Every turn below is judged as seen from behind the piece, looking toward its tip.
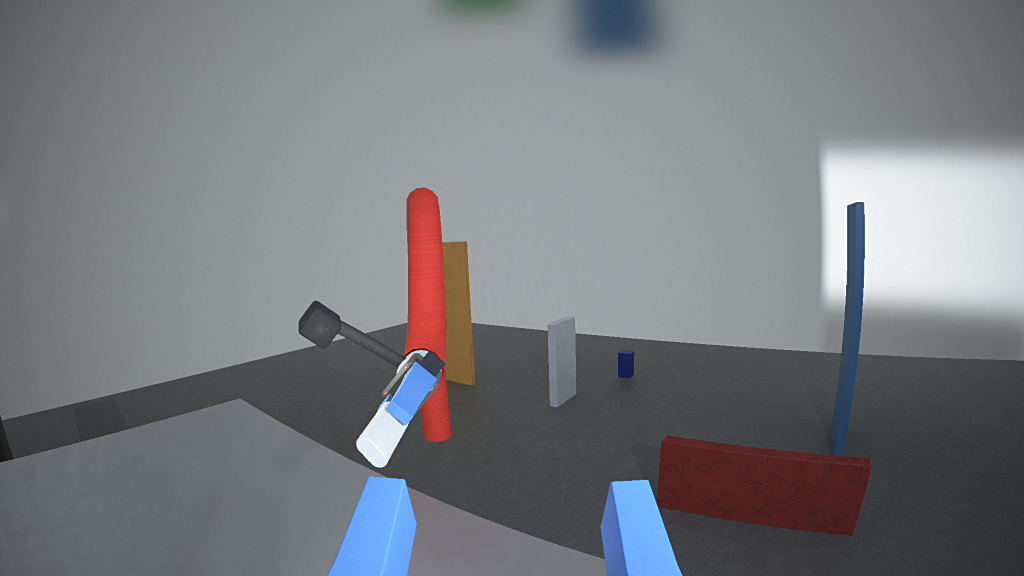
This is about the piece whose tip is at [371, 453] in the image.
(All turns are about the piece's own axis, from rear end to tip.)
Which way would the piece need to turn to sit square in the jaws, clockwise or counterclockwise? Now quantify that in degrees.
10.9° clockwise
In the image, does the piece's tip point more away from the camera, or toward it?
Toward
